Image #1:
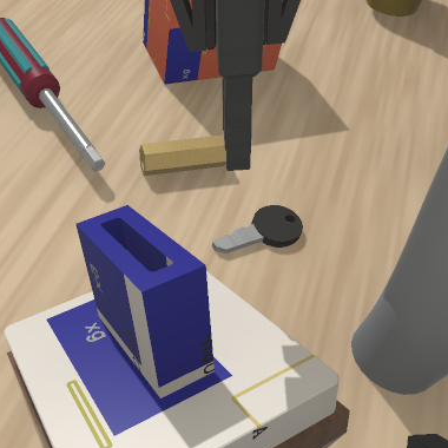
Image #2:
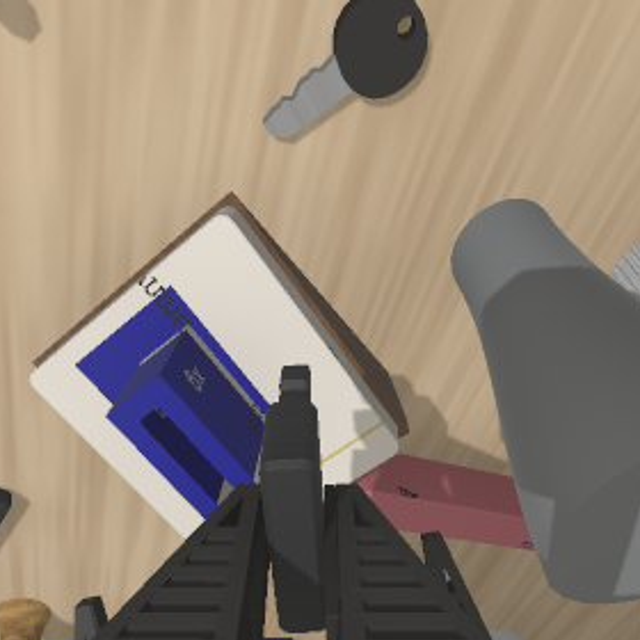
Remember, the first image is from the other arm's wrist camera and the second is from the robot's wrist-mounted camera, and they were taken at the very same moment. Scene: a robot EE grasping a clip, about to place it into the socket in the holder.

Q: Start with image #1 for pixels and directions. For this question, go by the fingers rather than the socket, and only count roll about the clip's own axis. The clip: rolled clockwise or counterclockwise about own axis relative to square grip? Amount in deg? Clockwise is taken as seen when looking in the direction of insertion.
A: 4 degrees counterclockwise

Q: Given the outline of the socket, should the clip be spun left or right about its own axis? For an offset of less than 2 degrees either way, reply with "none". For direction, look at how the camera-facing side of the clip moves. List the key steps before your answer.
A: Across its leading end, its midline runs from (224, 147) to (246, 145)
Matched to the socket, that would run from (226, 149) to (244, 143)
So it's rolled about 33° left
Answer: Right

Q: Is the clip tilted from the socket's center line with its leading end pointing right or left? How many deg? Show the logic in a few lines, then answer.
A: Leading end at (235, 146)
20 mm back along its center line: (235, 57)
If it were straight, that would be at (232, 56)
The difference has a component of 2.9 px right
At about 4.76 px/mm, that's 2.9 / 4.76 = 0.6 mm
Its tail end leans asin(0.6 / 20) = 2° that way, so its leading end points left
Answer: 2 degrees left

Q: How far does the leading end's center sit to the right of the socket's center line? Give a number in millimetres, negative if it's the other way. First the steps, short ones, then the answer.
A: Leading end at (235, 146), socket at (133, 242)
Gap along the axis ≈ 15.7 mm
Pushed straight in, it lands at (237, 205)
Its miss has a component of 107.0 px right
Scale that way ≈ 4.01 px/mm
Offset = 107.0 / 4.01 = 26.7 mm
Answer: 26.7

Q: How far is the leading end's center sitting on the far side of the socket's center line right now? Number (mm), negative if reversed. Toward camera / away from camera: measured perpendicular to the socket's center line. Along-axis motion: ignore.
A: 12.9

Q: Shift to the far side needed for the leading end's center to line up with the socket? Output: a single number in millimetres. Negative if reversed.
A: -12.9

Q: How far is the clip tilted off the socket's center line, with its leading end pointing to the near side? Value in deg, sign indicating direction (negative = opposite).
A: -3

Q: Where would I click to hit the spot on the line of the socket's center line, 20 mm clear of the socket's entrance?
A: (119, 164)

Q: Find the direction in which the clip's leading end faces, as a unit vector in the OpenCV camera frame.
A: [0.13, 0.78, 0.62]

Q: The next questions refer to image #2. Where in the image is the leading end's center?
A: (301, 428)

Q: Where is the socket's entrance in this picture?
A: (194, 463)

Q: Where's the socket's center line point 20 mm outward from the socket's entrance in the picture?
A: (177, 511)

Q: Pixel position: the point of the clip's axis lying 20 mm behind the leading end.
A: (299, 486)

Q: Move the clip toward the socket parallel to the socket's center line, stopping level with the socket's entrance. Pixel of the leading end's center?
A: (305, 395)

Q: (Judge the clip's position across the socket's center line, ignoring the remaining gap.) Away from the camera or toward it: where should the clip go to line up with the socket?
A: Away from it
